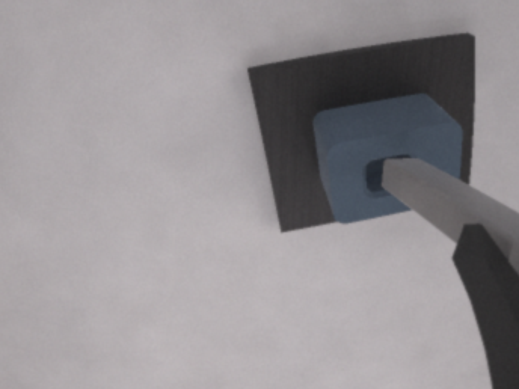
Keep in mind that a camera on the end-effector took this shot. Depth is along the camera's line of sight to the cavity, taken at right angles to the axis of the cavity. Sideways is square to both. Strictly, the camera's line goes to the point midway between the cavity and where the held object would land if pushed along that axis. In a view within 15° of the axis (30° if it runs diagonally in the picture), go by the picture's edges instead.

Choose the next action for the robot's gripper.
Swing the grasped block's rear end 12.8° to the left and 9.0° further from the camera, pivoting on its leading end. Turn it 12.7° anticlockwise, as seen from its rear end. Shift the grasped block 3.8 mm to the left and 5.1 mm further from the camera. Then guide it straight in.

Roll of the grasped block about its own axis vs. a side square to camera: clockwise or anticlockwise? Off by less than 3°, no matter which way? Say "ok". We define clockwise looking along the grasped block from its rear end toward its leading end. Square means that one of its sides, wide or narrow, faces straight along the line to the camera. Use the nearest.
anticlockwise

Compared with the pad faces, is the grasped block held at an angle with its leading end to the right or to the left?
left

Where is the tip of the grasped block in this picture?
[401, 173]

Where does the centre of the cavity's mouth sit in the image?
[390, 175]

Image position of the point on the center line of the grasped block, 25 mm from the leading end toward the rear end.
[437, 195]

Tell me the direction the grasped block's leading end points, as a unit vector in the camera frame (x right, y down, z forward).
[-0.08, -0.29, 0.95]

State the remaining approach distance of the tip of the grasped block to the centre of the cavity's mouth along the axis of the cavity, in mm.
8.8 mm

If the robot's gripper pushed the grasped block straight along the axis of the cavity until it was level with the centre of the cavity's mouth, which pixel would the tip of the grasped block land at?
[393, 160]
